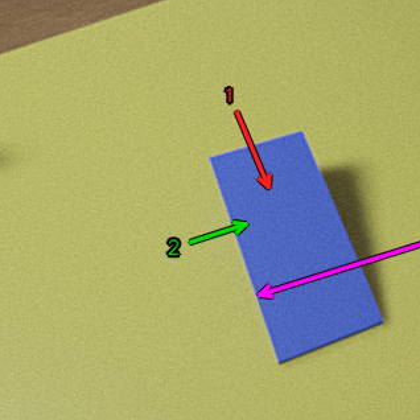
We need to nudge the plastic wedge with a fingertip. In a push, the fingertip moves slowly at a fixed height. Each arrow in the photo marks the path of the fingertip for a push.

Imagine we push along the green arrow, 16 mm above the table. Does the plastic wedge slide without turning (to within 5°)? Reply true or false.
true
